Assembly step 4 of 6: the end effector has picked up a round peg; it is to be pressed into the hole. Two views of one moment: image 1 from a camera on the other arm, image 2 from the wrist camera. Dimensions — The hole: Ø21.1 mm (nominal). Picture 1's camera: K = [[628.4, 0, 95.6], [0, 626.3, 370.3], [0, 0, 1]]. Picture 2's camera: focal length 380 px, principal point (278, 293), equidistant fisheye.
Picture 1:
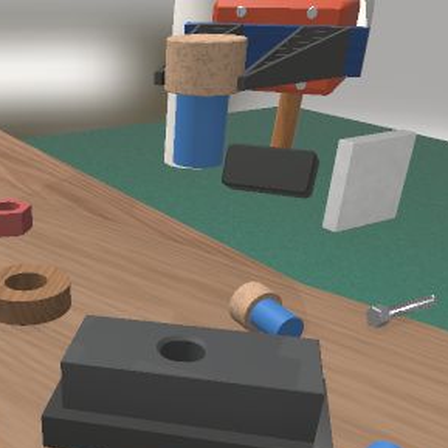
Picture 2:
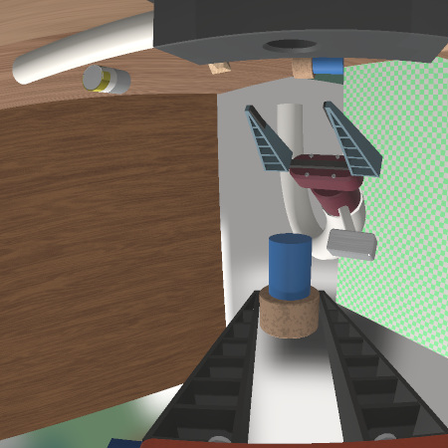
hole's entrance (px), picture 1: (182, 348)
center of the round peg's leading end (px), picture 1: (197, 161)
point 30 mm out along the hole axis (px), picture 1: (187, 289)
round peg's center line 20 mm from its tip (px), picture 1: (201, 107)
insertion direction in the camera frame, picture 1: [0.01, 0.84, 0.54]
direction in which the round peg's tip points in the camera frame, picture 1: [0.01, 0.84, 0.54]
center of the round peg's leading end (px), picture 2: (290, 238)
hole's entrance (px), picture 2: (291, 46)
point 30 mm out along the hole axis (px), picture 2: (291, 113)
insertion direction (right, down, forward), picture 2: [0.00, -0.92, -0.39]
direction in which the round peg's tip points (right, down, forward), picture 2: [0.01, -0.92, -0.39]
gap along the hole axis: 0.085 m
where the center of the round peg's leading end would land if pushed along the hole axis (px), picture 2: (291, 46)
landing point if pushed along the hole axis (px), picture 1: (182, 347)
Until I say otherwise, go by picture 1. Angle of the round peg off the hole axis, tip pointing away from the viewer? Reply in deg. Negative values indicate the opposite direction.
0
